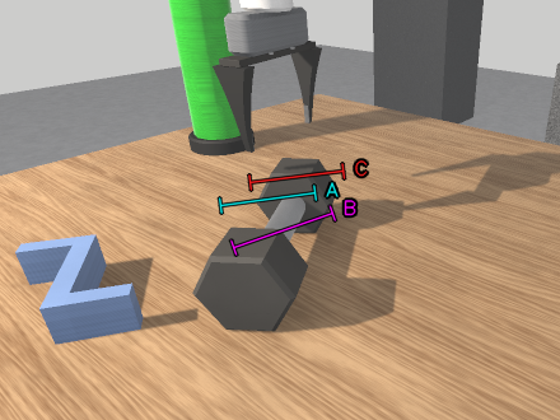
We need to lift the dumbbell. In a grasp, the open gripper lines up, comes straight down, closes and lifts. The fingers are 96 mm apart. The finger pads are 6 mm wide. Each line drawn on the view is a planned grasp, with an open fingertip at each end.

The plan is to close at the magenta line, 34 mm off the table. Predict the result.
It slips out of the fingers as they lift.
